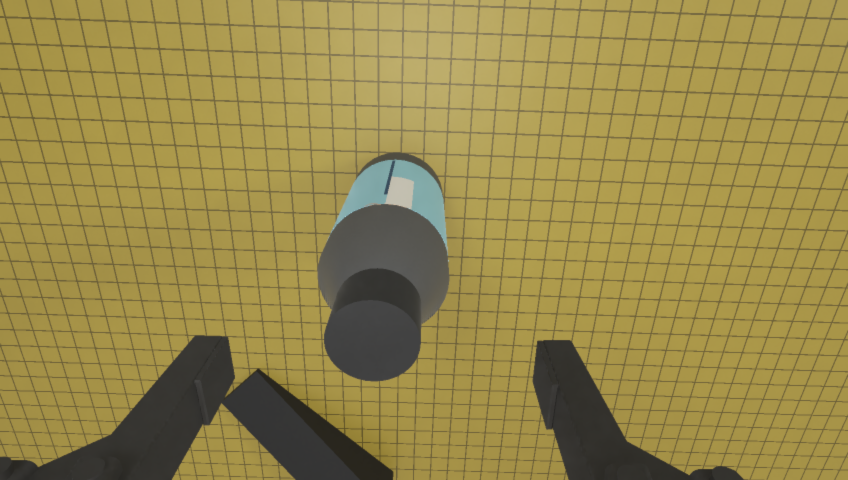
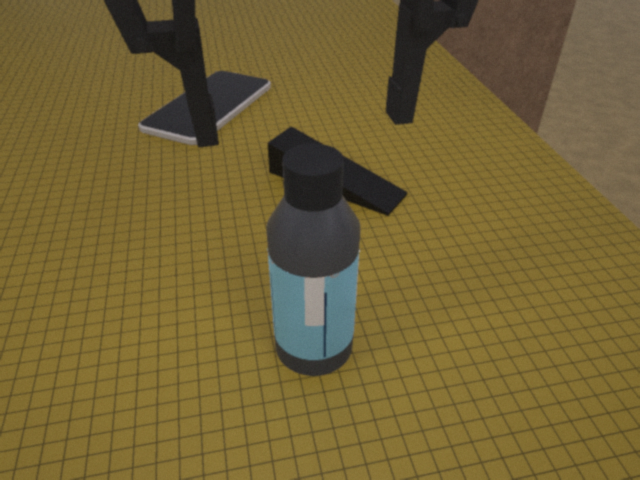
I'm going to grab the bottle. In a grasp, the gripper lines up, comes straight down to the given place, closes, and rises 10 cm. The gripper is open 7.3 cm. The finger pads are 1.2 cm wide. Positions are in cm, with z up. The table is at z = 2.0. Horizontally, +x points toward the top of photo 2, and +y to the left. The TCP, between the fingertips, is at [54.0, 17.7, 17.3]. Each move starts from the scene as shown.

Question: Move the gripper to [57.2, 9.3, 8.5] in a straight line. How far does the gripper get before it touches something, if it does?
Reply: About 4.0 cm

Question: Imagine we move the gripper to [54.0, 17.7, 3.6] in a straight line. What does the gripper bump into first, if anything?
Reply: The bottle

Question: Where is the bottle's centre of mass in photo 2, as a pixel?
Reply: [313, 277]

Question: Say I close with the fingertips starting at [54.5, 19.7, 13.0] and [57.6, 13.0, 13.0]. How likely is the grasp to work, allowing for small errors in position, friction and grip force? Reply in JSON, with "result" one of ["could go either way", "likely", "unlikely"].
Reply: {"result": "likely"}

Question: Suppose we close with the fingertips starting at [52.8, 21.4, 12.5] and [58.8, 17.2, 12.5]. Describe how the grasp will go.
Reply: A finger catches its edge, and pushes it aside.

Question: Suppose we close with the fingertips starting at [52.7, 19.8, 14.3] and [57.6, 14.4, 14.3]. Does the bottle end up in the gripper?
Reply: Yes

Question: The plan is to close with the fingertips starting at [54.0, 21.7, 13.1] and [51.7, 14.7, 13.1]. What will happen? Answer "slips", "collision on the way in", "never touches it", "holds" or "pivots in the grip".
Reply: never touches it

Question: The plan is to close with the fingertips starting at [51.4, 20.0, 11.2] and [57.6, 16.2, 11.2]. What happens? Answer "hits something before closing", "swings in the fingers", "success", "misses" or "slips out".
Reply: success

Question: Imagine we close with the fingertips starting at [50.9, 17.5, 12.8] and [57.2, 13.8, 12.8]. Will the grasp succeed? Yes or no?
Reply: No

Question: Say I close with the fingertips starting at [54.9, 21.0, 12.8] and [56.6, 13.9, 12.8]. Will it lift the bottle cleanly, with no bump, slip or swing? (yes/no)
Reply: yes

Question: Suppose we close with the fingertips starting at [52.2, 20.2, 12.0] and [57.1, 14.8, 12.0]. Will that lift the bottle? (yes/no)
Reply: yes

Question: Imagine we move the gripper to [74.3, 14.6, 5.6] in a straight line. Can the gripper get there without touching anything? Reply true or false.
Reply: true

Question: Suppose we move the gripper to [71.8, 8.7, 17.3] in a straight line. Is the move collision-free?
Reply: Yes

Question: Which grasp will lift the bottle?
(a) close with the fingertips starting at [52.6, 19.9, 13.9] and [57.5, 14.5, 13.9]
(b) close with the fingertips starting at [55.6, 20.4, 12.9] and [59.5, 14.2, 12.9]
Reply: (a)

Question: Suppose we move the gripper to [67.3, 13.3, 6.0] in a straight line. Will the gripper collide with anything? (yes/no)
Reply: no
